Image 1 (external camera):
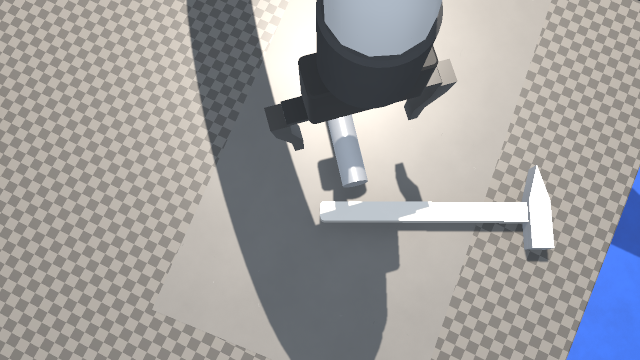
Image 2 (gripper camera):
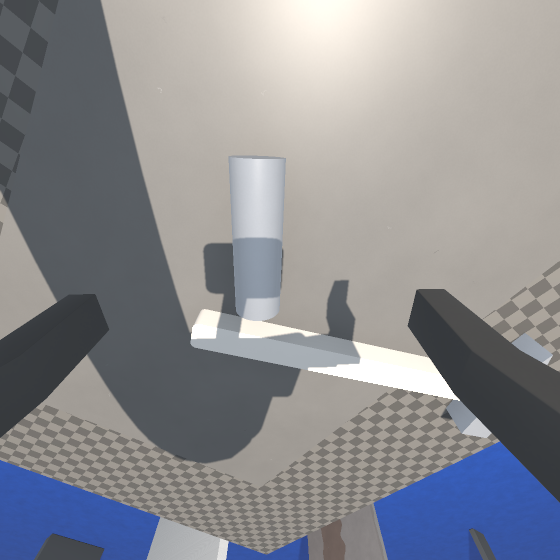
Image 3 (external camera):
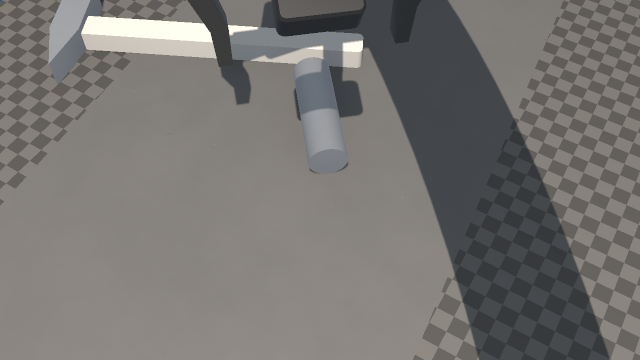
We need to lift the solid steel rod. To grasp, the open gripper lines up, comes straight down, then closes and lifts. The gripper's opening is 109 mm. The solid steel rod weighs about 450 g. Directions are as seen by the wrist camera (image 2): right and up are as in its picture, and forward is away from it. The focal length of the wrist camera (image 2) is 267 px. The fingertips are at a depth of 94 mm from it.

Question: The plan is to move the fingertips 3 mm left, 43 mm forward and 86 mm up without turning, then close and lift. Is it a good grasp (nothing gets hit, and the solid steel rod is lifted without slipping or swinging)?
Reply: No

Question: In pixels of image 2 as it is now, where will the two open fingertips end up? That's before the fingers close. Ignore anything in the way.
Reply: (151, 134) and (364, 129)

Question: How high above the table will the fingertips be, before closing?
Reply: 5 mm
